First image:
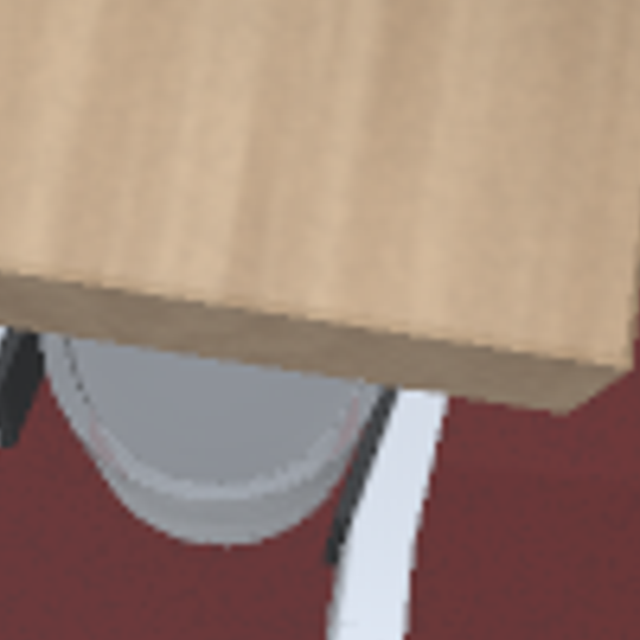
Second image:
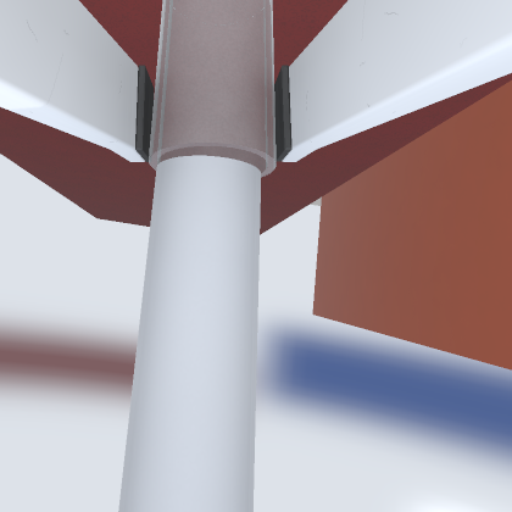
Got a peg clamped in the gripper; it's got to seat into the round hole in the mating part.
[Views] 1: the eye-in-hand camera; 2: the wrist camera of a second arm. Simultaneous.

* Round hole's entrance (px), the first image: [218, 323]
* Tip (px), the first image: [218, 341]
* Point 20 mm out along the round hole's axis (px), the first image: [216, 291]
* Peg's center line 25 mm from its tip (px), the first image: [225, 300]
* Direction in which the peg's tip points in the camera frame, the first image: [-0.07, 0.19, 0.98]
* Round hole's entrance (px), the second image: [212, 165]
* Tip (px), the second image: [209, 172]
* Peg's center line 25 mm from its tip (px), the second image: [203, 262]
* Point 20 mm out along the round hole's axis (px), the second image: [210, 233]
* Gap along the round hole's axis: 2.8 mm
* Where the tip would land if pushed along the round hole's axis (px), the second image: [209, 163]
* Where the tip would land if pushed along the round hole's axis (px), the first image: [219, 345]

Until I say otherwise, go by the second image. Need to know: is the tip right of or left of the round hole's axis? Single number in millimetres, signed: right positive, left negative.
-0.9

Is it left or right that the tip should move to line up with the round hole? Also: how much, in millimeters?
Right, 0.9 mm

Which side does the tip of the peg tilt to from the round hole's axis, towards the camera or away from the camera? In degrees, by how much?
Towards, 1°

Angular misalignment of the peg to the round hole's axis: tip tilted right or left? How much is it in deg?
Right, 2°

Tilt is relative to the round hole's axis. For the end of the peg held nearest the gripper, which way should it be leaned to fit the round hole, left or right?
right

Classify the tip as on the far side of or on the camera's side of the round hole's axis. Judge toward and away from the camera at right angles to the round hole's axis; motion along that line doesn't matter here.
Camera's side

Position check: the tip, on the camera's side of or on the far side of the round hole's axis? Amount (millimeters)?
Camera's side, 2.1 mm

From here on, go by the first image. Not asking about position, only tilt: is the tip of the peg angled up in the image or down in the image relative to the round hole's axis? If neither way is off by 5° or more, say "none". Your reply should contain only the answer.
none
